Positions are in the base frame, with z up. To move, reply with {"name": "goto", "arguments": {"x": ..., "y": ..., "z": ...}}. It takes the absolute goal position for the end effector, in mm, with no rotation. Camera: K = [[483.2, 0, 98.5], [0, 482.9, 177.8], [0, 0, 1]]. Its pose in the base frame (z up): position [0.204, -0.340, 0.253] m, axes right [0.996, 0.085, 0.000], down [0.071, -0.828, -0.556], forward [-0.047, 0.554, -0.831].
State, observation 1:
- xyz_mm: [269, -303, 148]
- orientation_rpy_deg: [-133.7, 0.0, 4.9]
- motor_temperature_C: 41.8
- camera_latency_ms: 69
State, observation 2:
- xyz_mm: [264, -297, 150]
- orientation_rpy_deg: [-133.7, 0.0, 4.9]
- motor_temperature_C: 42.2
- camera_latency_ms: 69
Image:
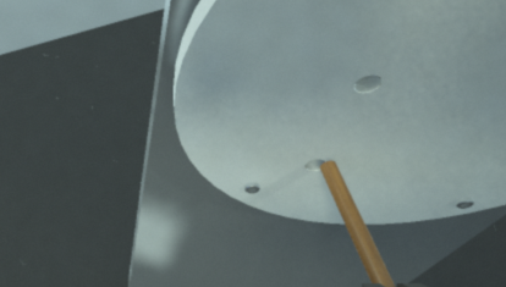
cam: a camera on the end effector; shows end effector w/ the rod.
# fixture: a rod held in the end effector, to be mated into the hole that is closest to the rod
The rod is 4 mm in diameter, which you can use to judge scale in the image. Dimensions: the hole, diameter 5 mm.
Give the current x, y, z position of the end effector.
[264, -297, 150]
